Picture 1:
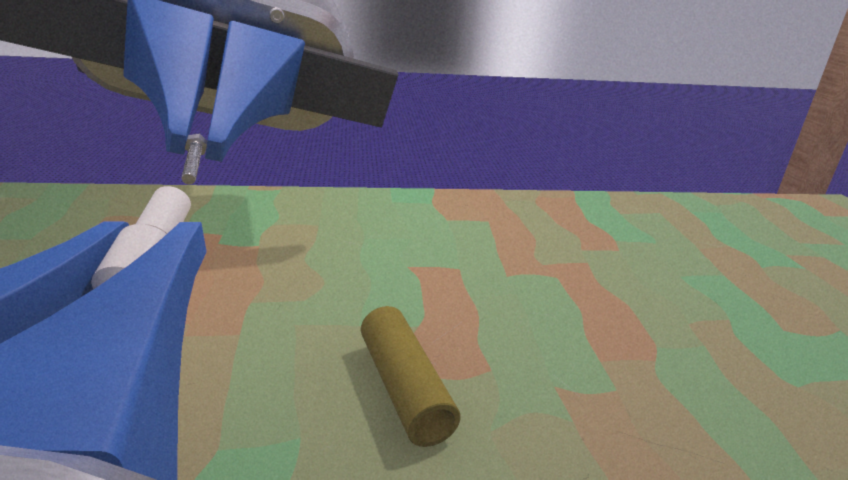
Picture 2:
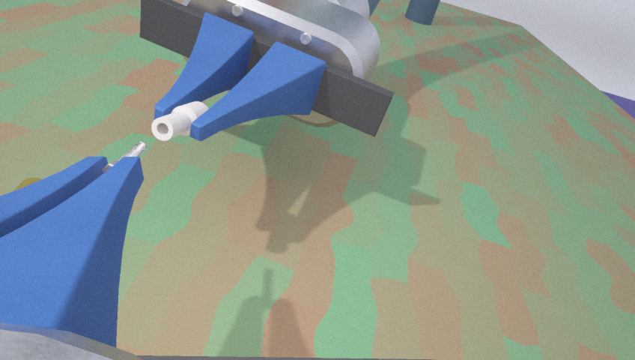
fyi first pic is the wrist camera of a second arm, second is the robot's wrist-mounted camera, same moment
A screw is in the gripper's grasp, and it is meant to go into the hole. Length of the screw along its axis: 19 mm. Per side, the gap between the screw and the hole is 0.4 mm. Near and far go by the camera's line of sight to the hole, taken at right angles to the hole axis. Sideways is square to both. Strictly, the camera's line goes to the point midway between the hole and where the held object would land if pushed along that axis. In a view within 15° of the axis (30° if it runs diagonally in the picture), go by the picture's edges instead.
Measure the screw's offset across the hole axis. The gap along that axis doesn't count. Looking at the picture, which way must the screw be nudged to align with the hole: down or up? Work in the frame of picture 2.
Up

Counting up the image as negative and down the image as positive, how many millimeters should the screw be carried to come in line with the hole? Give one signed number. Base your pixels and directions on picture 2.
-2.3 mm

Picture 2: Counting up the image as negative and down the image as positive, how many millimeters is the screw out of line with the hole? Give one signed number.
+2.3 mm

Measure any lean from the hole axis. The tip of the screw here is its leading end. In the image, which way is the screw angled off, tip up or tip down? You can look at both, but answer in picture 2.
Tip up

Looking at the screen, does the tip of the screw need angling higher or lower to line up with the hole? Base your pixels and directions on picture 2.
Lower

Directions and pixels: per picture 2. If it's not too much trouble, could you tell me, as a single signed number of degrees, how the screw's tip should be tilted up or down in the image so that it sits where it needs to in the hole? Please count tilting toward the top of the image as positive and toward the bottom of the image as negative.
-10.1°

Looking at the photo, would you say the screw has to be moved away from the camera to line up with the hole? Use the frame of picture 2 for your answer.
No

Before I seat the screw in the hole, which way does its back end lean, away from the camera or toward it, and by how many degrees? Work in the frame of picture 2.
Toward the camera, by 5.9 degrees.

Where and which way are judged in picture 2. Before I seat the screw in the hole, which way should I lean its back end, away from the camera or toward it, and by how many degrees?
Away from the camera, by 5.9 degrees.
